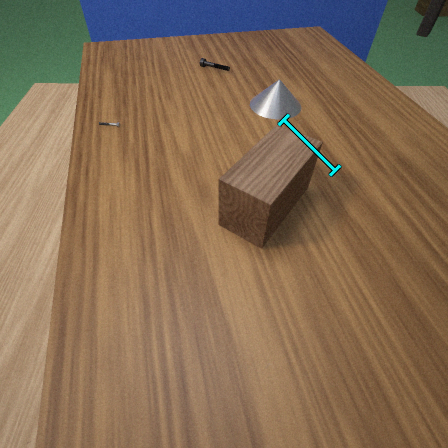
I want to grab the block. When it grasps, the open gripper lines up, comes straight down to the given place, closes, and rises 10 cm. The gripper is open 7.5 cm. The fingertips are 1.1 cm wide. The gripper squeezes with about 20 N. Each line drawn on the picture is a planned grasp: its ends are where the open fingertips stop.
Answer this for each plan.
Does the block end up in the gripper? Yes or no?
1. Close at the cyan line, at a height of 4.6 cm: No
